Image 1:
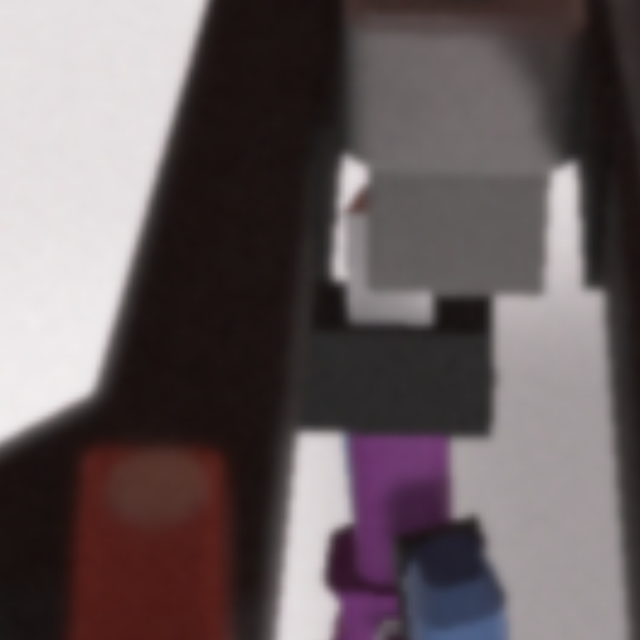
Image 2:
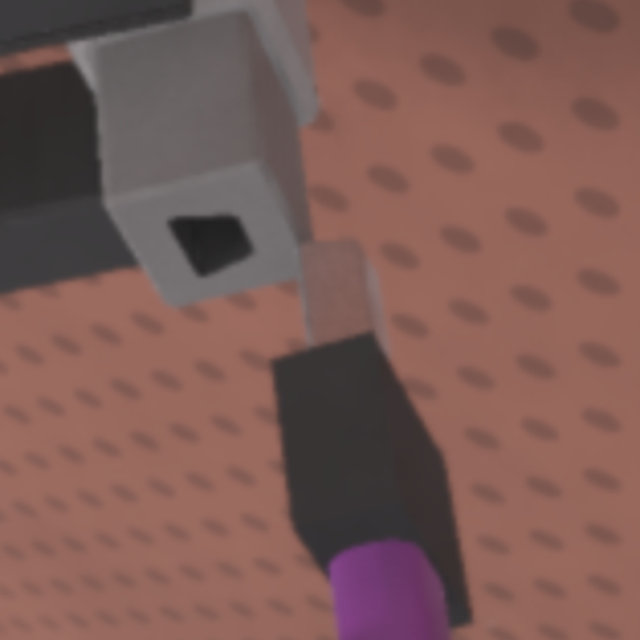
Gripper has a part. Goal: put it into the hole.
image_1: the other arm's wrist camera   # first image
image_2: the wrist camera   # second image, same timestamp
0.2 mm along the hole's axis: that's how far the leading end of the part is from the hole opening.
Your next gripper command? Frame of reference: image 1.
Swing the part's rear end 3° left, pivoting on its tip. Turn it 3° clockwise, as seen from its rear end. Move the part 5.0 mm right and 6.3 mm to the near side. Then slide it straight in.
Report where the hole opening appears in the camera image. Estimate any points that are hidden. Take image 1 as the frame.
[455, 253]
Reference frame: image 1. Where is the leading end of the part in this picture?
[387, 198]
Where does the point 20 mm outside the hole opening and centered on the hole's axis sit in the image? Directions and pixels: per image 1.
[448, 457]
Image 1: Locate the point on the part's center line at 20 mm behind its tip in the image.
[397, 397]
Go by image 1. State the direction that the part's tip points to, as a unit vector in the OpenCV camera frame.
[-0.02, -0.82, -0.58]
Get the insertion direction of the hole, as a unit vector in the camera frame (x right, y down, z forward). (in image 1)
[0.03, -0.82, -0.57]
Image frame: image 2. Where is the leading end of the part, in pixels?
[338, 264]
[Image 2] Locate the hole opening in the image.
[214, 241]
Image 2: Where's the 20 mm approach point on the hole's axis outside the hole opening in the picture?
[247, 549]
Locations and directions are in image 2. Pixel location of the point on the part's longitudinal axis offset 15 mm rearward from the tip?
[371, 480]
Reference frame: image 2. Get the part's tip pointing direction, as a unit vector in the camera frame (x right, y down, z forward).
[-0.08, -0.78, 0.62]
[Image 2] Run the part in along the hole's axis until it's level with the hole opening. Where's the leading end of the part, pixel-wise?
[338, 261]
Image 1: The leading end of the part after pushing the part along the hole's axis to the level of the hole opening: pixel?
[387, 196]
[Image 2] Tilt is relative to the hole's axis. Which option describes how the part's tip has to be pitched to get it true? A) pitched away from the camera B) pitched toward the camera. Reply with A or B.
B
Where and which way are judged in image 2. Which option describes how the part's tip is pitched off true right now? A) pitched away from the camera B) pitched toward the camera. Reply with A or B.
A
